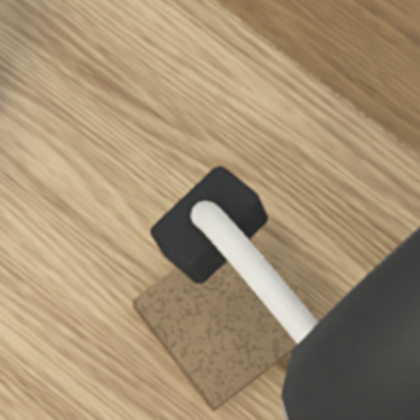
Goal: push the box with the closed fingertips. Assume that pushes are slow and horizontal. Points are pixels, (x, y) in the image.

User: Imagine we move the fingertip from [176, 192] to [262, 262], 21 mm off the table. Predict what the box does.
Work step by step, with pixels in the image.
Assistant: In the image, it goes mostly right.
The center of mass is at [227, 315].
The push's line passes above the center of mass.
Pushing right, above the center of mass, turns it clockwise.
Answer: It slides, and turns clockwise by about 25° (seen from above).
